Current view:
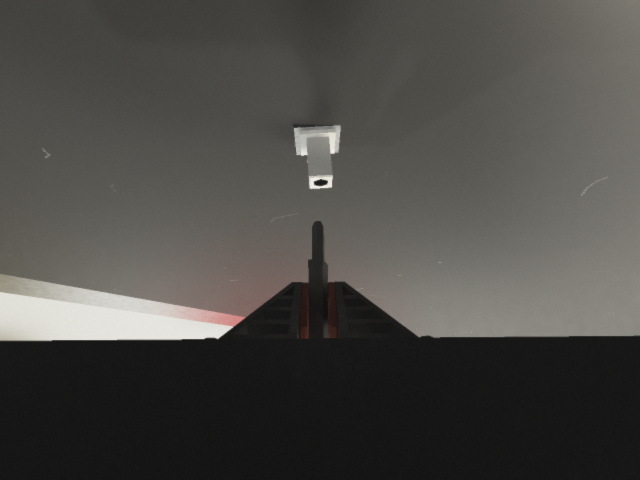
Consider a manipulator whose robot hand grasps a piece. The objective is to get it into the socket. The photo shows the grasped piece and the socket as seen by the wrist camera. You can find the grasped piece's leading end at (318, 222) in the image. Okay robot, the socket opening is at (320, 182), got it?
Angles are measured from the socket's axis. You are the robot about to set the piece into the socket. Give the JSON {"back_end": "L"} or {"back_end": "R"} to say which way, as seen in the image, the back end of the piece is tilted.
{"back_end": "L"}
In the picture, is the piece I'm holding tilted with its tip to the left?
No
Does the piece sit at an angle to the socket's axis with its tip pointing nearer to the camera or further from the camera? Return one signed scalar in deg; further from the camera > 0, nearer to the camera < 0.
+0.1
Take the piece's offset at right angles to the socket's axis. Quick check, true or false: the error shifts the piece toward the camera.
False
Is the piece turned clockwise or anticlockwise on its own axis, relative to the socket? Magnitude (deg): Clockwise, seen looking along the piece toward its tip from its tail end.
Unclear from this view: somewhere between 12.0° clockwise and 26.0° anticlockwise. I'd look again from closer, or from another side.
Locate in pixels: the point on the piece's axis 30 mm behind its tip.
(318, 320)
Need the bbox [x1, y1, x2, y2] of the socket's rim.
[314, 179, 327, 186]
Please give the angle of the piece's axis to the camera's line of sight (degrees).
67.6°
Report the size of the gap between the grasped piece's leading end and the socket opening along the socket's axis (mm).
11 mm
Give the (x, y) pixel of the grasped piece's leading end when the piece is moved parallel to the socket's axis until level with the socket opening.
(315, 189)
